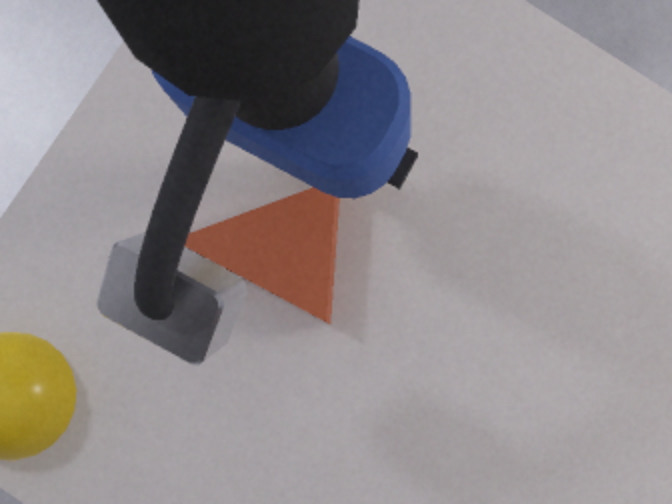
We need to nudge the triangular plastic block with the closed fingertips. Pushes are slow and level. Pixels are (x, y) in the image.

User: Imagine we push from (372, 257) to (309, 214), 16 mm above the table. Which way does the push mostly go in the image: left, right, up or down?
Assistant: left

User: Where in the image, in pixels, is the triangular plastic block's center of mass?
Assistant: (281, 249)

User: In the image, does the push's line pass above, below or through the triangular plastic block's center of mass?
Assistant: Above it

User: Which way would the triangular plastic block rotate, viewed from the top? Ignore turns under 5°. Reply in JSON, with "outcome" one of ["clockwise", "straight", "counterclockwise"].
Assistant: {"outcome": "counterclockwise"}
